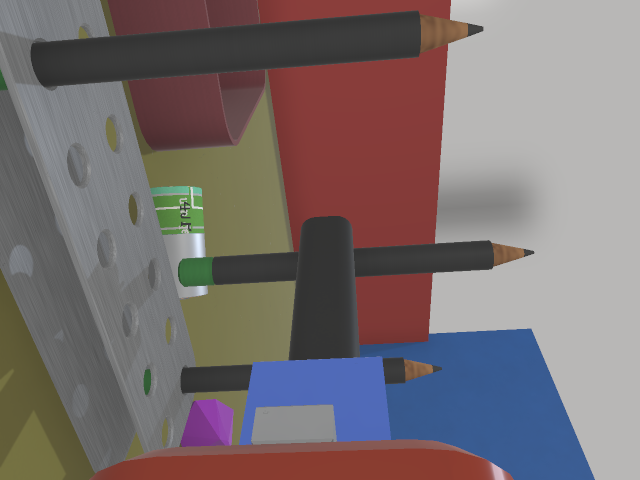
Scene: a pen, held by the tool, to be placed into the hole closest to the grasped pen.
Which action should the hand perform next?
It's lined up and straight, so guide it straight in.
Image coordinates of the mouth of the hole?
[154, 274]
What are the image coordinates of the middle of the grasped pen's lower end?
[181, 272]
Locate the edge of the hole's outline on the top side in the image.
[154, 259]
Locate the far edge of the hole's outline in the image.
[160, 274]
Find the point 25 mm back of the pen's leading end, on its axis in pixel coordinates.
[249, 268]
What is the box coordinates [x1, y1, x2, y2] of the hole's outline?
[149, 259, 160, 289]
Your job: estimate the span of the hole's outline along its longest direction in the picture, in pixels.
30 px
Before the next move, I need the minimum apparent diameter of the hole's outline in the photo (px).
11 px
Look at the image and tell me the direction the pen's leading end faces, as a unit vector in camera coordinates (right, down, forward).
[-1.00, 0.06, 0.06]
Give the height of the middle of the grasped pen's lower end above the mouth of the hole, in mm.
9.9 mm
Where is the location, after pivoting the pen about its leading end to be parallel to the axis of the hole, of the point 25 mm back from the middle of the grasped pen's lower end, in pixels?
[249, 268]
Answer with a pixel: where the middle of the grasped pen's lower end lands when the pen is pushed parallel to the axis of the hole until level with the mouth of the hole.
[154, 274]
